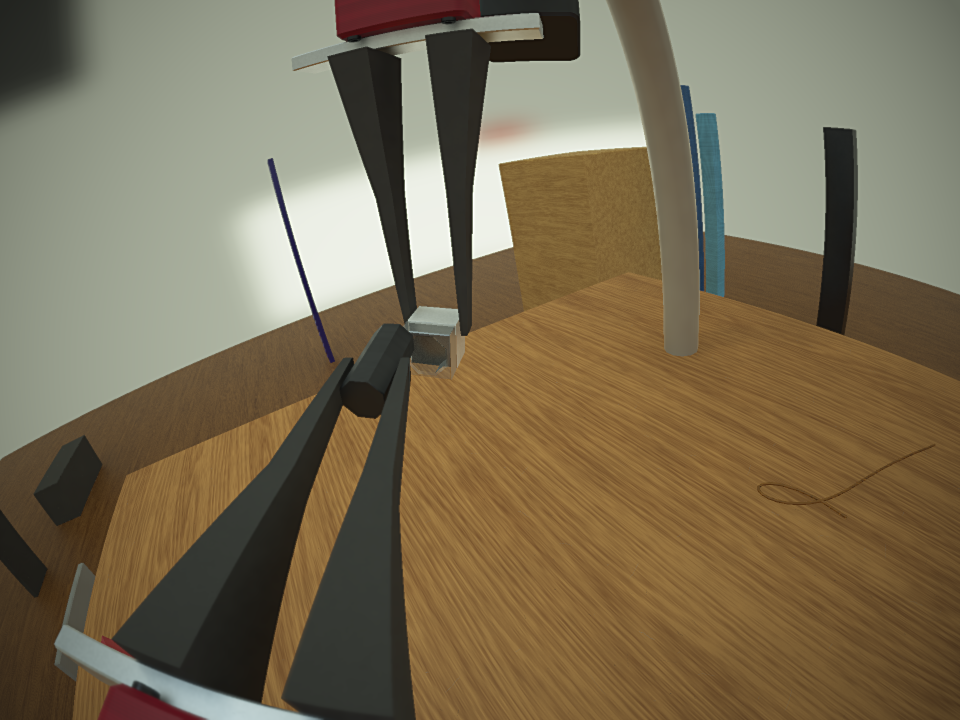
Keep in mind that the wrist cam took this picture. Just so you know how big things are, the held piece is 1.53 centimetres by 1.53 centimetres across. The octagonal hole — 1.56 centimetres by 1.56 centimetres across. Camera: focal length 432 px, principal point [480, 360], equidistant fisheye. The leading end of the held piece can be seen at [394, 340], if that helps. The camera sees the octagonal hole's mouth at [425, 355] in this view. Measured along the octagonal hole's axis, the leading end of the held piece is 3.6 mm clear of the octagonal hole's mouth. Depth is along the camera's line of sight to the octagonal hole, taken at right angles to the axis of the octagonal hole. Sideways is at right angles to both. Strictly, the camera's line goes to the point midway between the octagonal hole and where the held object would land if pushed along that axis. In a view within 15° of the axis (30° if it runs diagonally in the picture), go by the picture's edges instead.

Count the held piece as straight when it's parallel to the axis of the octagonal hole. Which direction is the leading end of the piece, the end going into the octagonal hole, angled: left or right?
left
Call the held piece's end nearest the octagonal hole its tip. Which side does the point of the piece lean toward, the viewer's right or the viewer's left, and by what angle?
The viewer's left, 6°
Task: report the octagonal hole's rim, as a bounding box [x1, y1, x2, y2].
[406, 337, 445, 373]
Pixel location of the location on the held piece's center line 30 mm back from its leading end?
[368, 389]
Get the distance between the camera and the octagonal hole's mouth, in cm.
16.6 cm
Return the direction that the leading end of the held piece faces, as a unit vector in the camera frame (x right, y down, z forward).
[0.13, -0.56, 0.82]
